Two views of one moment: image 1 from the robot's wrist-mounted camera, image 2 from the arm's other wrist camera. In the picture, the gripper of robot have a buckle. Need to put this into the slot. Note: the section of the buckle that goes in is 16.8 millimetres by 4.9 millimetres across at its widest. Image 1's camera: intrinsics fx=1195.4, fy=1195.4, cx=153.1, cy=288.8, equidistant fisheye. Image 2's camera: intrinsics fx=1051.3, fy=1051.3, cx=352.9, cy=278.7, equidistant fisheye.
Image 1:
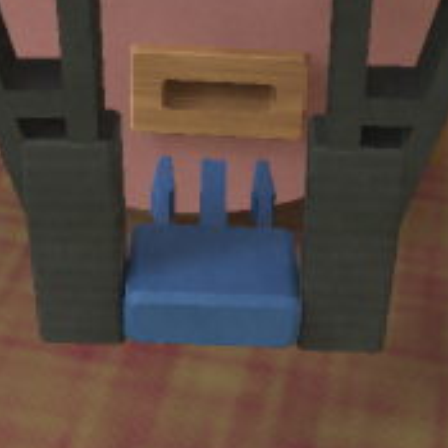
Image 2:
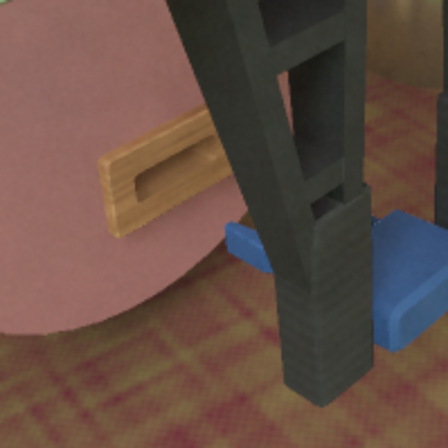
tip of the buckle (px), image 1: x=213, y=172
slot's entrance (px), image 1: x=218, y=96
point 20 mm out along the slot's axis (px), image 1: x=213, y=171
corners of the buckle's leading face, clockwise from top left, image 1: x=159, y=155, x=268, y=159, x=265, y=189, x=158, y=185
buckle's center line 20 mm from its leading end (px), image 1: x=212, y=255
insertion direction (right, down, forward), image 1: [0.08, -0.66, 0.75]
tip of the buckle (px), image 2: x=261, y=216
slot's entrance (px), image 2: x=176, y=167
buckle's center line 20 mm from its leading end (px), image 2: x=362, y=262
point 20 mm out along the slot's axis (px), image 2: x=261, y=215
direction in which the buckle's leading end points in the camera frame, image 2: [-0.77, -0.36, 0.53]
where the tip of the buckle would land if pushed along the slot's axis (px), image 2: x=176, y=168
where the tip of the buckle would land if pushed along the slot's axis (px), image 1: x=218, y=97
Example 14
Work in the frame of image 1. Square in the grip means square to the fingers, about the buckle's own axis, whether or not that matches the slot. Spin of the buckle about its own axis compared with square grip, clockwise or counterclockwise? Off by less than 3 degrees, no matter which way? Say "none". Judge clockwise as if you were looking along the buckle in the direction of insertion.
none
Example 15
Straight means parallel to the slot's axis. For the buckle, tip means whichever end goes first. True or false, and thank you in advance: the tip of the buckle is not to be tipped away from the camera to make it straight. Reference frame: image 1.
True
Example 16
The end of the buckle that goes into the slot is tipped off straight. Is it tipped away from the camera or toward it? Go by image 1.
away
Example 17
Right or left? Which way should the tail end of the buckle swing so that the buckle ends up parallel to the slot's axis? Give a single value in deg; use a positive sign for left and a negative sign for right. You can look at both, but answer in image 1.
2
